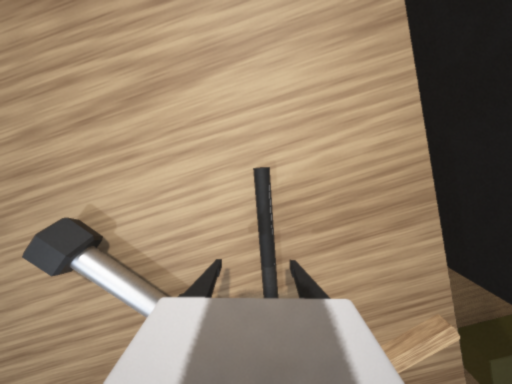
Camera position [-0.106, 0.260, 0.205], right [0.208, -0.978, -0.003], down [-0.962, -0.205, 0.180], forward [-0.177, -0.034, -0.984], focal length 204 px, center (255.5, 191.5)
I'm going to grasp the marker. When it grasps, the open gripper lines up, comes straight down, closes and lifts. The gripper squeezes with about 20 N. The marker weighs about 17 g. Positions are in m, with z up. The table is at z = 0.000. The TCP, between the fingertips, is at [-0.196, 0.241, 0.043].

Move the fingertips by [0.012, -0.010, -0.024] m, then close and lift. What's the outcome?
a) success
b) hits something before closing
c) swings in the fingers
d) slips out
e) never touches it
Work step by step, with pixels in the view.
Open fingertips: [238, 240] and [298, 241]
Their height above the table: 0.018 m
Way in: clear.
Between the pads: nothing. They close 0.002 m short of it.
Answer: e

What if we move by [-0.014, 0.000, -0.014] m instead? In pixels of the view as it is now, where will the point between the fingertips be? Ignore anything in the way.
[252, 268]

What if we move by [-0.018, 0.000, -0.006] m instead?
[251, 277]

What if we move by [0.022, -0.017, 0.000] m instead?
[280, 243]

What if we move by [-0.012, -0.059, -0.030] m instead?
[310, 269]

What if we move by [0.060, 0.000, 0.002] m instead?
[271, 196]

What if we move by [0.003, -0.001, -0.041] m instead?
[257, 240]

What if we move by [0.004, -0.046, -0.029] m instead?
[301, 252]
